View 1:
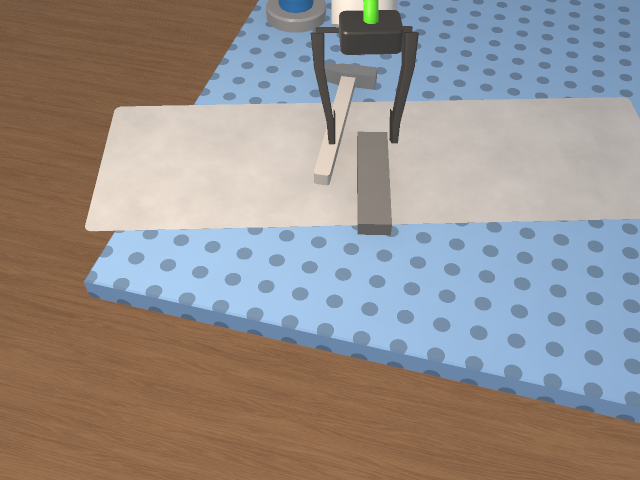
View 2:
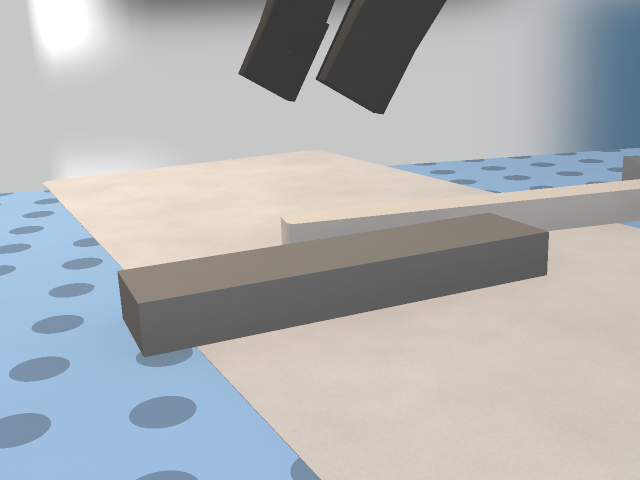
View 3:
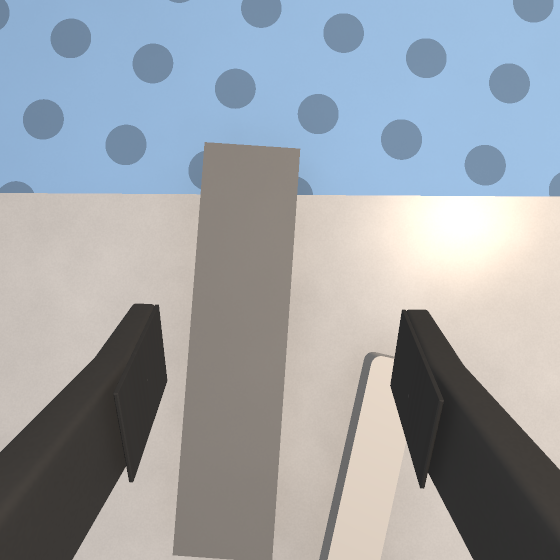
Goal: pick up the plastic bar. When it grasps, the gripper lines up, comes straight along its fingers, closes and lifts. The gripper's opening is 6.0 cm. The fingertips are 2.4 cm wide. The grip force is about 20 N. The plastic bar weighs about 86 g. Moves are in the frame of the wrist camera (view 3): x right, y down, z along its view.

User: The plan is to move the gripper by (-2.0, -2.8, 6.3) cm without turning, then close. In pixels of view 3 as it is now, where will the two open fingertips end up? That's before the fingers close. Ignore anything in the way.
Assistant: (151, 250) and (306, 253)

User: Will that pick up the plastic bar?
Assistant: Yes

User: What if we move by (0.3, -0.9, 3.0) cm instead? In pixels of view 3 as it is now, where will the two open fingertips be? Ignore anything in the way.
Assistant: (194, 303) and (381, 307)

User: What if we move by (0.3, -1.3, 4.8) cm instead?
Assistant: (204, 291) and (372, 294)
